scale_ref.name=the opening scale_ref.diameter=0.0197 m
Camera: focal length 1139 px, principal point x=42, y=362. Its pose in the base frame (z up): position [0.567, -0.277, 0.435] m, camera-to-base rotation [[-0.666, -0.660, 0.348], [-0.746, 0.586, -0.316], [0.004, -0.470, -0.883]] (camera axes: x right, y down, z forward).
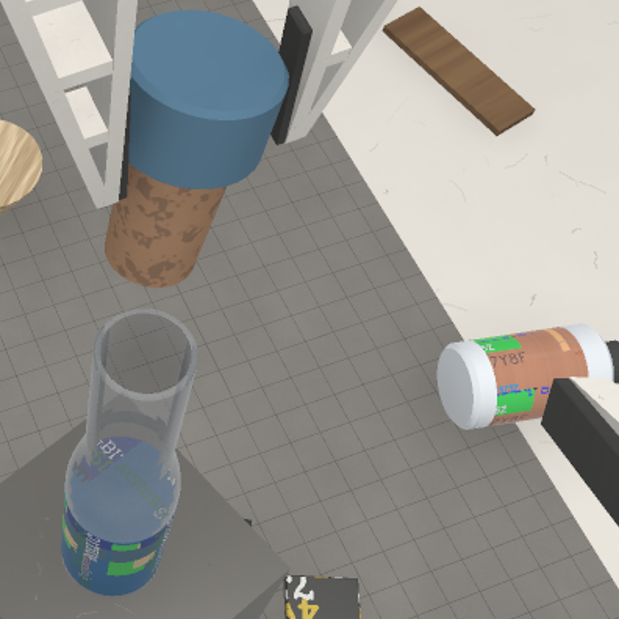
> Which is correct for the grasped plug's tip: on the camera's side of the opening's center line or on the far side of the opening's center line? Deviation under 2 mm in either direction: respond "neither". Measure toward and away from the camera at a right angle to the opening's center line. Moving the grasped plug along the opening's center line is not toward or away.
far side
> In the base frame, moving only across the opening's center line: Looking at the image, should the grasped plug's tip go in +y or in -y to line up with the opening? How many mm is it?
1.1 mm +y
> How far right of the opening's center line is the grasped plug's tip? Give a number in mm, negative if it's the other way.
-2.5
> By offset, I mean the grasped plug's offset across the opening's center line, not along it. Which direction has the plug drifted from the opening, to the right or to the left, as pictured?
It has drifted to the left.
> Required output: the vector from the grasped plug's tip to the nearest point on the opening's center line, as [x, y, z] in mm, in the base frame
[-4.0, 1.1, 0.0]
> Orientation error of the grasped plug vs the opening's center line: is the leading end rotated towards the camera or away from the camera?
towards
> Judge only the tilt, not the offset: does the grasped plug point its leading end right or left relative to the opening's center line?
left
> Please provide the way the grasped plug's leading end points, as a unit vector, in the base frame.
[-0.03, 0.19, -0.98]
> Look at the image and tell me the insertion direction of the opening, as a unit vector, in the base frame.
[0.00, 0.00, -1.00]
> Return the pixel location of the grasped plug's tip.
x=149, y=252
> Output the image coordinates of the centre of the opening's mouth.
x=145, y=352
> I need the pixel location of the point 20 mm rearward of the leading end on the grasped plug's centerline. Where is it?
x=172, y=176
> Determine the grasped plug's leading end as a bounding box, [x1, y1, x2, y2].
[104, 219, 194, 287]
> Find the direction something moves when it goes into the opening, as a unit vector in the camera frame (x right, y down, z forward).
[0.00, 0.47, 0.88]
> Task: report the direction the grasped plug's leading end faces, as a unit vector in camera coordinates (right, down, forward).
[-0.13, 0.60, 0.79]
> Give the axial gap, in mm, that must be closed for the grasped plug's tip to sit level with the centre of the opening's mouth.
33.1 mm
